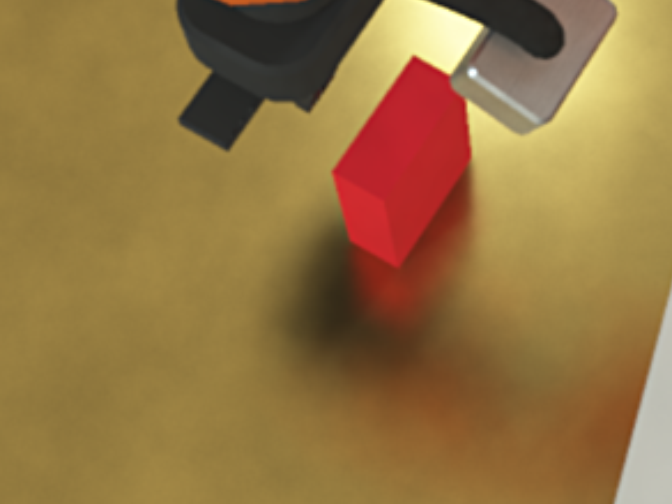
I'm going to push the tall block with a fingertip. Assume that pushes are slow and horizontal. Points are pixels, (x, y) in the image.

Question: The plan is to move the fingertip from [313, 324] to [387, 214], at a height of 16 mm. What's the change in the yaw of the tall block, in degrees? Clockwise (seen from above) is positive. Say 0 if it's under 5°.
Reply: 0
